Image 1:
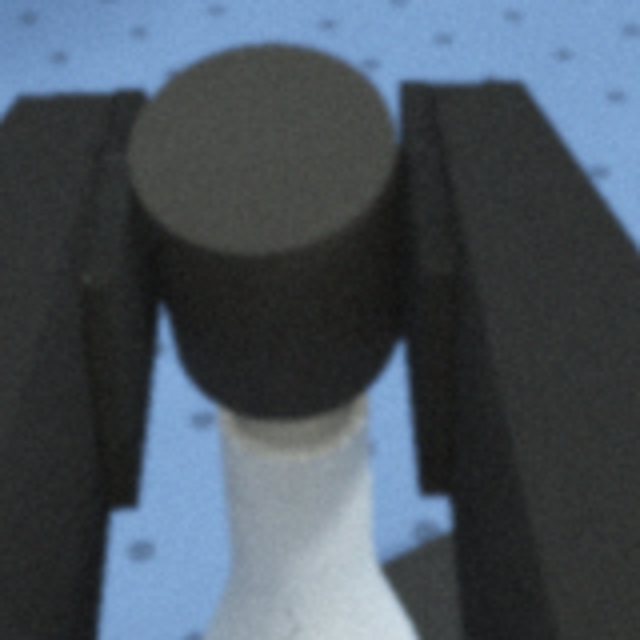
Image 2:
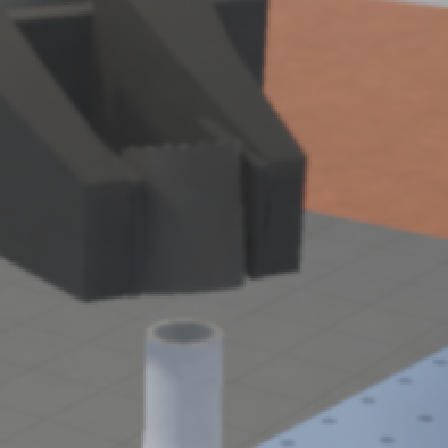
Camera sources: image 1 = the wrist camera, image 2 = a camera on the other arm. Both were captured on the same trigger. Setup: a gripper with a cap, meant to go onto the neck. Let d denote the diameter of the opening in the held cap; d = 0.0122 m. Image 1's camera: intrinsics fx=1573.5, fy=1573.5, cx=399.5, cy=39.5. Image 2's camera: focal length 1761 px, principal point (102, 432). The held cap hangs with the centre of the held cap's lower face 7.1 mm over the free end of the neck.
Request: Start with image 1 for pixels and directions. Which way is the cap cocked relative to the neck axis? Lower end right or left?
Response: Right
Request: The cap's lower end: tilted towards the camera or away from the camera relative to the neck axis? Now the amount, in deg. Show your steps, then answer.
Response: Lower end at (288, 320)
20 mm back along its center line: (264, 151)
If it were straight, that would be at (275, 94)
The difference has a component of 47.0 px towards the camera
At about 8.96 px/mm, that's 47.0 / 8.96 = 5.2 mm
Its rear end leans asin(5.2 / 20) = 15° that way, so its lower end points away from the camera
Answer: Away, 15°
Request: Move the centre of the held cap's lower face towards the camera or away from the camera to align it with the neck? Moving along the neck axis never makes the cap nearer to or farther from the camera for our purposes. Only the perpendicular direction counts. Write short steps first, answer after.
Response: Image 1: lower end at (288, 320), neck at (293, 400)
Image 2: lower end at (187, 289), neck at (184, 332)
Let g be the gap along the axis, d the offset away from image 1's camera, and s the offset to the right in image 1
s ≈ 0.0 mm
In image 1 it looks 5.7 mm out along the axis: 0.7 g + 0.71 d = 5.7
In image 2 it looks 6.3 mm out along the axis: 0.93 g - 0.33 d - 0.15 s = 6.3
Solving: g = 7.1 mm, d = 1.0 mm
Answer: Towards
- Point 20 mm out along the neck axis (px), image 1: (281, 188)
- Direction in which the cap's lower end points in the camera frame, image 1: [0.02, 0.67, 0.74]
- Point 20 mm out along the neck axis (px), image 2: (185, 202)
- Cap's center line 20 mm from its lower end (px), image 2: (180, 151)
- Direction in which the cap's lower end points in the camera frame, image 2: [0.06, 0.98, 0.16]
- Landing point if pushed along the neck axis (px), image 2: (187, 334)
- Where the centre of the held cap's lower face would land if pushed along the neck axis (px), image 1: (292, 390)
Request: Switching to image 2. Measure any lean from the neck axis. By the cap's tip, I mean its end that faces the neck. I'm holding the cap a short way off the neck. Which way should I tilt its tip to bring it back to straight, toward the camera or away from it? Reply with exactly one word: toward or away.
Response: away
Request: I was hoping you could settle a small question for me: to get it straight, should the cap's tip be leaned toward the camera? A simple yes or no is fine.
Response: No
